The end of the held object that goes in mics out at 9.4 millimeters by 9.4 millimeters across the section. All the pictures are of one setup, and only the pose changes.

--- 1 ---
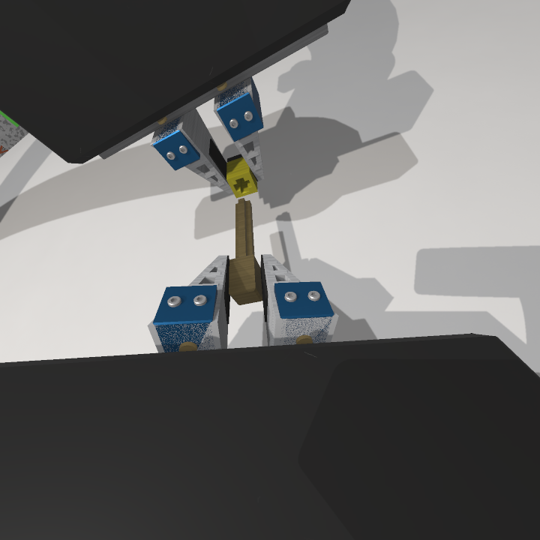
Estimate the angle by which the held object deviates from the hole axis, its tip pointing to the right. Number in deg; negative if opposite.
0

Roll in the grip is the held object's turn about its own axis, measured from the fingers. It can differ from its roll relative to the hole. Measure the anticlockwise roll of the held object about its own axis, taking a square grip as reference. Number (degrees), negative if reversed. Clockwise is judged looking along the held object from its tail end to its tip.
18

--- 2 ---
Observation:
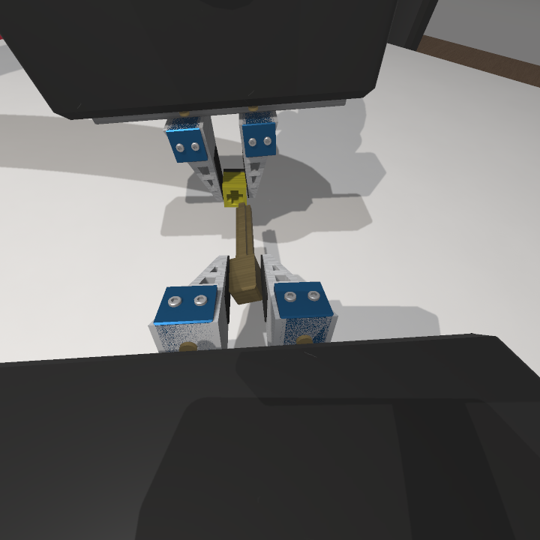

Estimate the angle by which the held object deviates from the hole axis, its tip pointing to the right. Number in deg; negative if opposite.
0

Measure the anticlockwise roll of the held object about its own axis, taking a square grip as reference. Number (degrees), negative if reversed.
17

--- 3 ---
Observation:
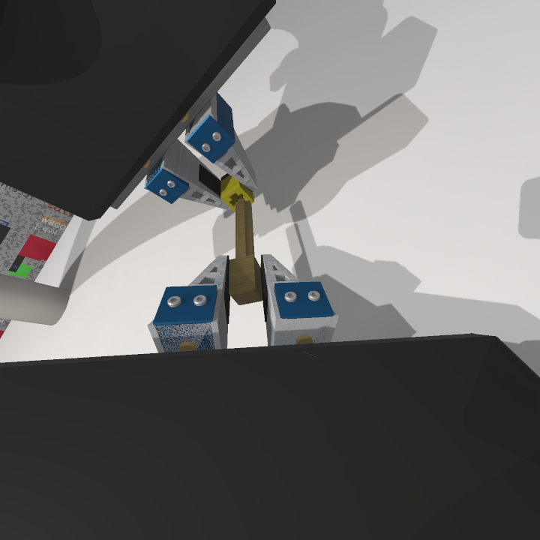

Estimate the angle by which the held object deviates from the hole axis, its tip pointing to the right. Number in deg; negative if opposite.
2

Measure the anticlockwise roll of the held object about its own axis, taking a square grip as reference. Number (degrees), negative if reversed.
18

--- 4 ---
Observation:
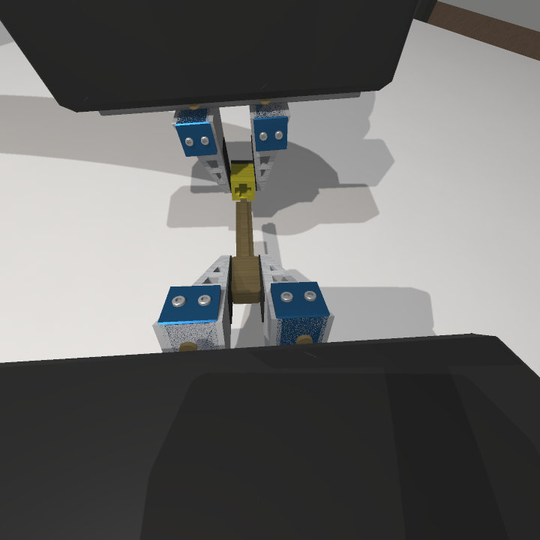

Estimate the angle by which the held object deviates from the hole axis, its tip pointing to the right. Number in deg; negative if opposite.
0

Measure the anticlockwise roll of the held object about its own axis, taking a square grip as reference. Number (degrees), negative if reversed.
0

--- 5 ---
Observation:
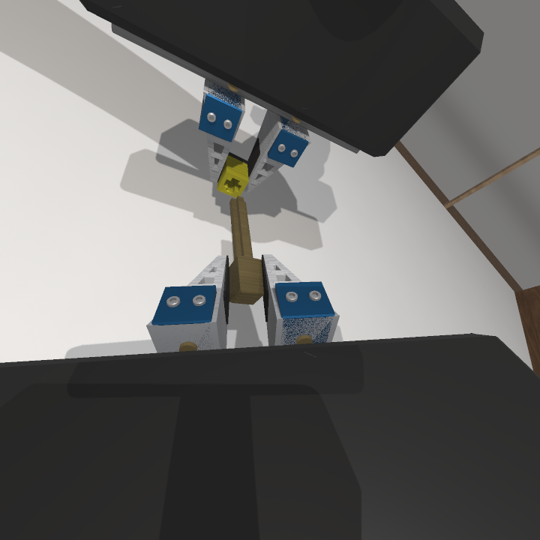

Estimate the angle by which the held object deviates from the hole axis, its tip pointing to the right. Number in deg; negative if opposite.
-3

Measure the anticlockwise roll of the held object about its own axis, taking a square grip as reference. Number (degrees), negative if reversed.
-25

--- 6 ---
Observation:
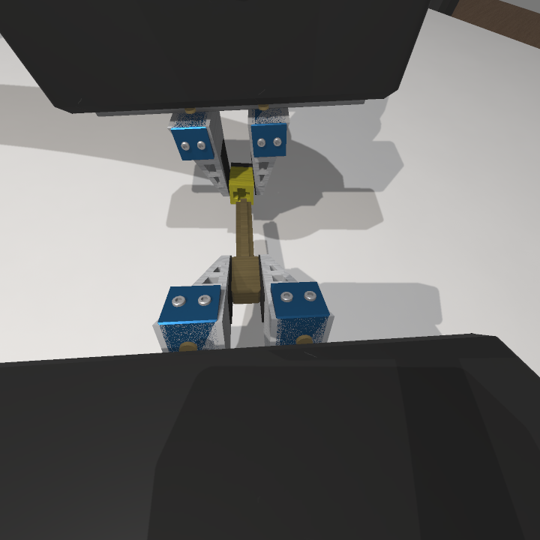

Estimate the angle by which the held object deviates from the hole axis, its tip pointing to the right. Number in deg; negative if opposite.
-3

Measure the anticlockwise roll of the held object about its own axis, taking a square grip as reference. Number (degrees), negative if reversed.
0
